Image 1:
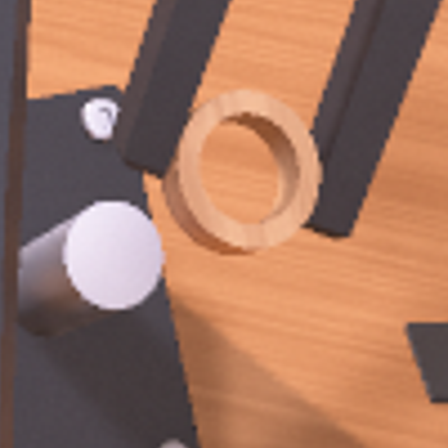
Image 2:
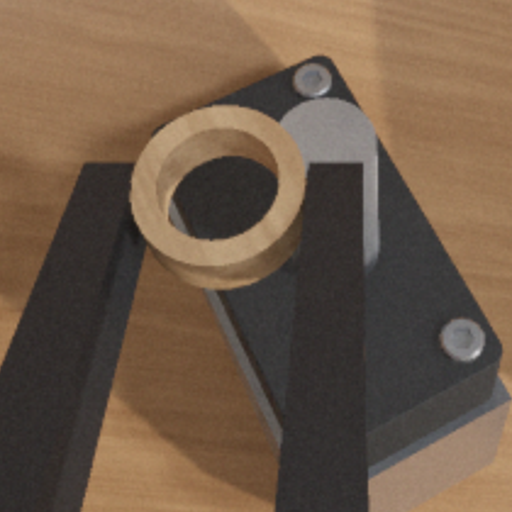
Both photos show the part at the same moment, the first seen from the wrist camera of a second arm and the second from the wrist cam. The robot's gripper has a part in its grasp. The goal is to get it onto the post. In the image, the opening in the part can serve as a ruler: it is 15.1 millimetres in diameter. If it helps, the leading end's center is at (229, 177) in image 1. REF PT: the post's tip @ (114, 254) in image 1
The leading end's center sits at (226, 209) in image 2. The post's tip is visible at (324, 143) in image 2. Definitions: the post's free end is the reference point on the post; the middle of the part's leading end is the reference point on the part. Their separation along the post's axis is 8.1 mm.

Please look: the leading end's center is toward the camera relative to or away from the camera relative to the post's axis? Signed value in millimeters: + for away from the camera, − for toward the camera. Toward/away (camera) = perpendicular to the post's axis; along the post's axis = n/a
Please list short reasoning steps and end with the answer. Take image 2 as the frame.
Image 2: leading end at (226, 209), post at (324, 143)
Image 1: leading end at (229, 177), post at (114, 254)
Let g be the gap along the axis, d the offset away from image 2's camera, and s the offset to the right in image 2
s ≈ -14.2 mm
In image 2 it looks -6.9 mm out along the axis: 0.46 g + 0.89 d + 0.08 s = -6.9
In image 1 it looks 19.3 mm out along the axis: 0.31 g - 0.47 d - 0.83 s = 19.3
Solving: g = 8.1 mm, d = -10.7 mm
Final answer: -10.7
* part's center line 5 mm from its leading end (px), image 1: (242, 171)
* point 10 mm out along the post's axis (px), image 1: (134, 244)
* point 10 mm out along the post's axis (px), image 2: (321, 109)
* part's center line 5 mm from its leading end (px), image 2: (221, 192)
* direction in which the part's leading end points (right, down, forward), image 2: [0.03, 0.56, 0.83]
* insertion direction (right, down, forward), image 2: [0.00, 0.56, 0.83]
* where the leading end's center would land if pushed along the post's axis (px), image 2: (233, 234)
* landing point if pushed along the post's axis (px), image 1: (211, 186)

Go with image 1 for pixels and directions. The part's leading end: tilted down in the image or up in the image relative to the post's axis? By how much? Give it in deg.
1° up
